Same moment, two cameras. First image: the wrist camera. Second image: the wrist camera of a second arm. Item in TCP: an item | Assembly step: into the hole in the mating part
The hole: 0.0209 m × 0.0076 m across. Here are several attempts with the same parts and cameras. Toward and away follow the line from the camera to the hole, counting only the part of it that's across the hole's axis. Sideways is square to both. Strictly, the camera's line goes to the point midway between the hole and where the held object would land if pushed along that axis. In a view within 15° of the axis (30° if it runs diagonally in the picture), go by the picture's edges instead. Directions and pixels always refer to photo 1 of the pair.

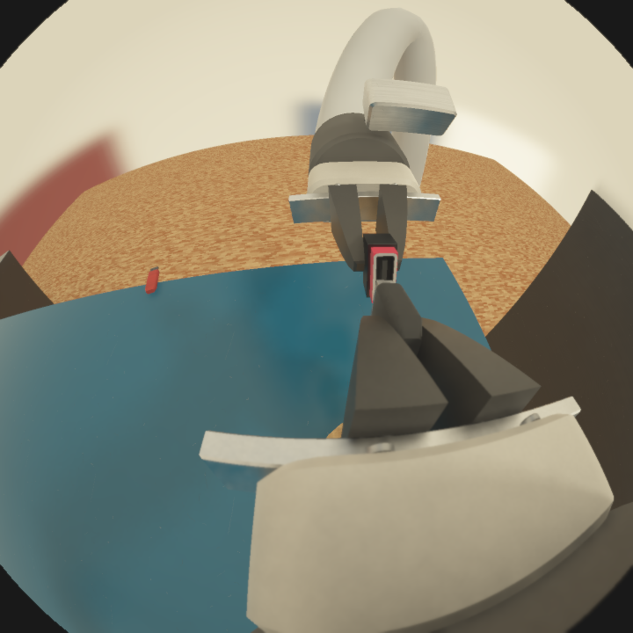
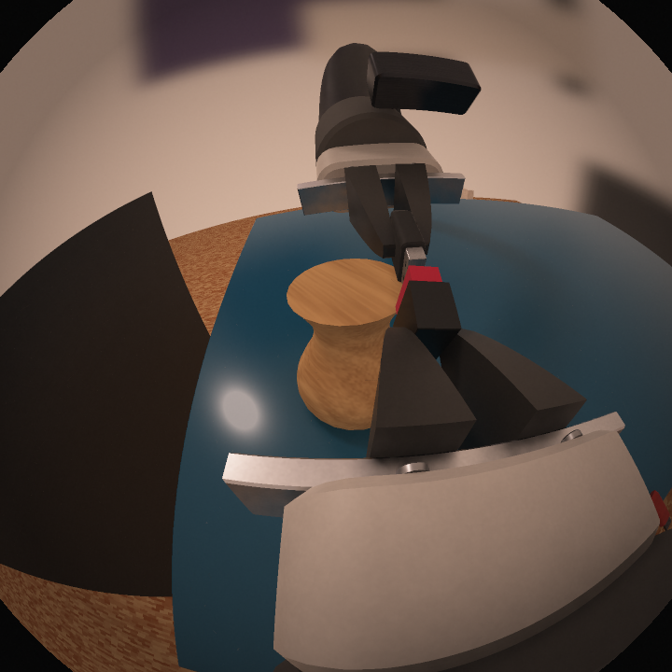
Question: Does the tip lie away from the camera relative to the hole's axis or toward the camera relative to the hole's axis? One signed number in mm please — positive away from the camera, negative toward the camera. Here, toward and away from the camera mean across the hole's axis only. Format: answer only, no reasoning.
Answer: 4
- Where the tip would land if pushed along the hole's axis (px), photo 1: (376, 290)

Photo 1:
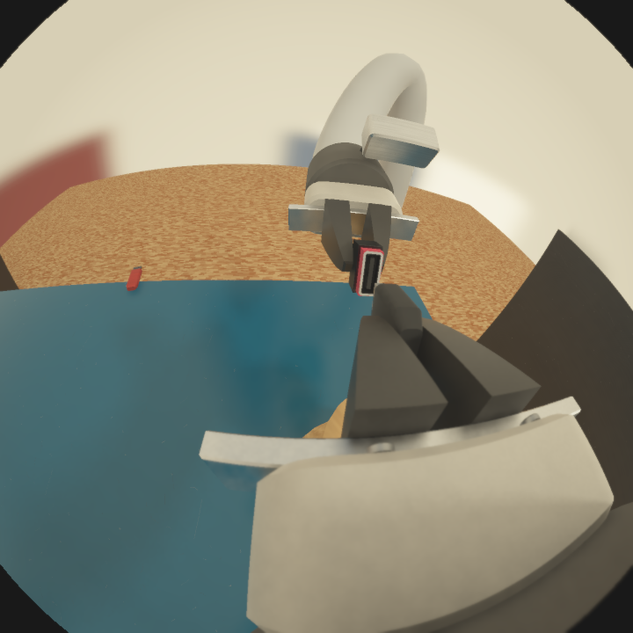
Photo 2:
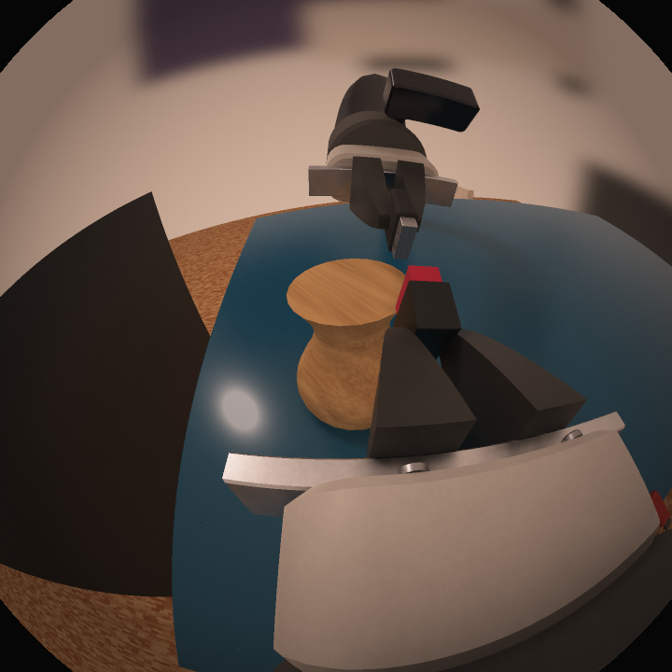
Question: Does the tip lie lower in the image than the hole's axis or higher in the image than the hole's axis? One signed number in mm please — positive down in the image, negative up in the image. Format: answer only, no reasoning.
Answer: 5
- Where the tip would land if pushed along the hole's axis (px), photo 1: (365, 283)

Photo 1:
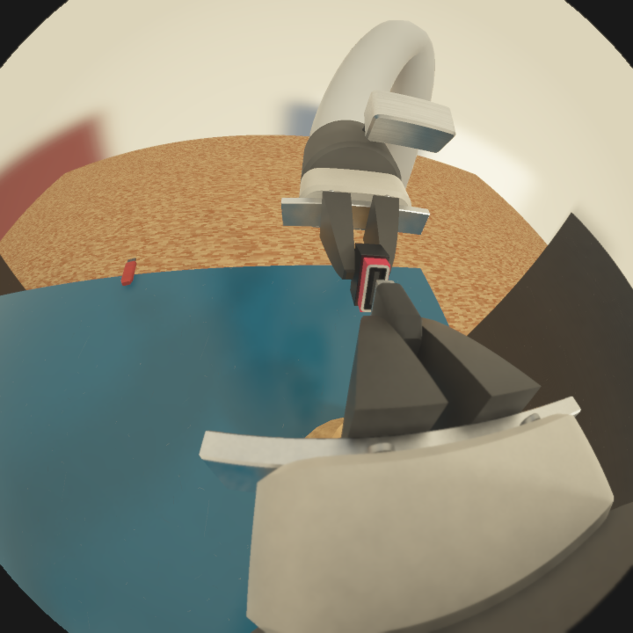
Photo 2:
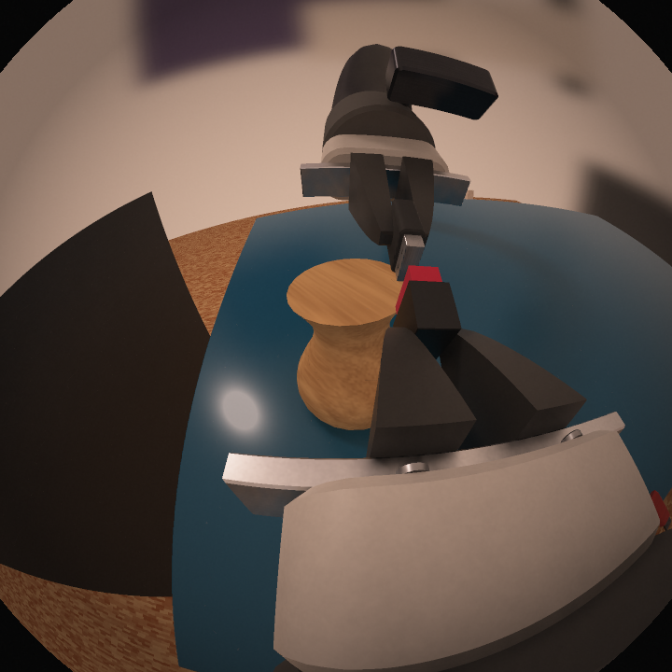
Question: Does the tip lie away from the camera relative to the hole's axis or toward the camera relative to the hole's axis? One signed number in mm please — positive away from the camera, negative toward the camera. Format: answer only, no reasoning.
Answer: 0
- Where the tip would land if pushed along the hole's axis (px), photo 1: (374, 289)

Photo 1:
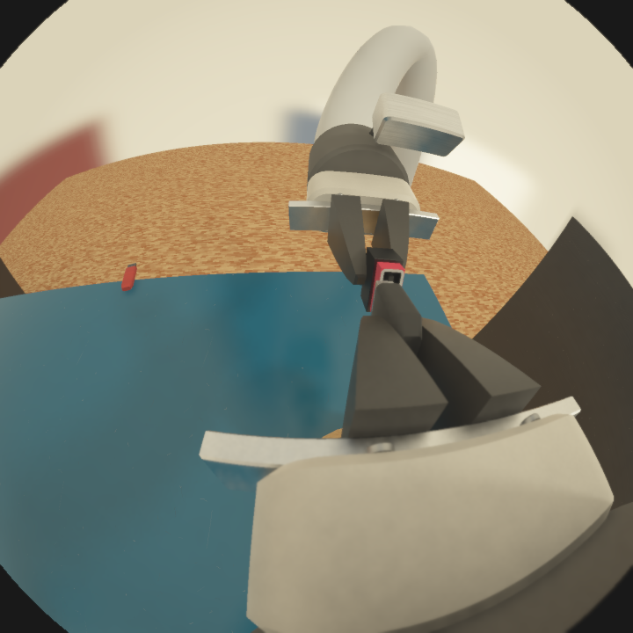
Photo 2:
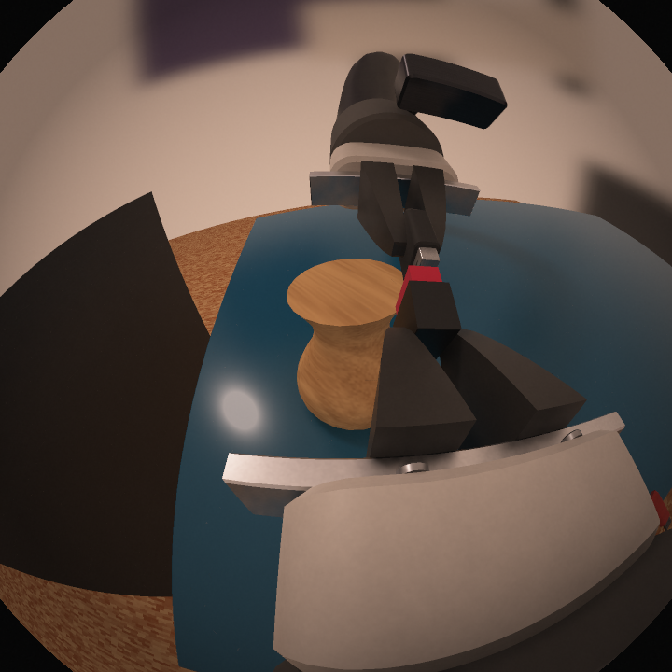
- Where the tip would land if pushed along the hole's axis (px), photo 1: (377, 296)
